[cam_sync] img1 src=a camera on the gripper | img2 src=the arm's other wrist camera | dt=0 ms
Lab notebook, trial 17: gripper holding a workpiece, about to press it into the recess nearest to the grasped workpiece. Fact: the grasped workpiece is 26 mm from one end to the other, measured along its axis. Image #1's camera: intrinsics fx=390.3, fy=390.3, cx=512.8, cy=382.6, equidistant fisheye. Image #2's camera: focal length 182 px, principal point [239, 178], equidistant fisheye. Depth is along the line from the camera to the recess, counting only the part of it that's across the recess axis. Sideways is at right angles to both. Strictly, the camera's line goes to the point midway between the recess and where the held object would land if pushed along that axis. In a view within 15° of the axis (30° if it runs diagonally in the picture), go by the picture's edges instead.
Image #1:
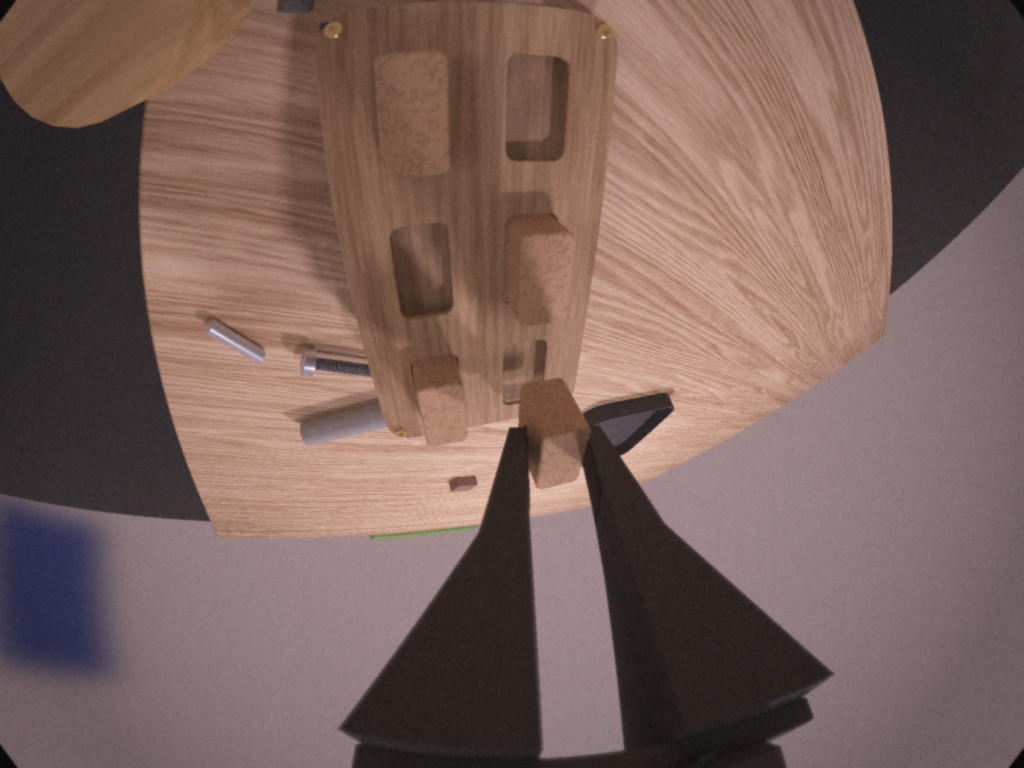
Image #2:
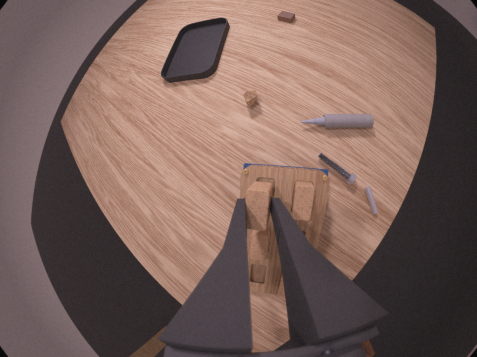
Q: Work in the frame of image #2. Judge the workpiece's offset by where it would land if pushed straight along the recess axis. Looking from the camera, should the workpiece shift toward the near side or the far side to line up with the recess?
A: Far side
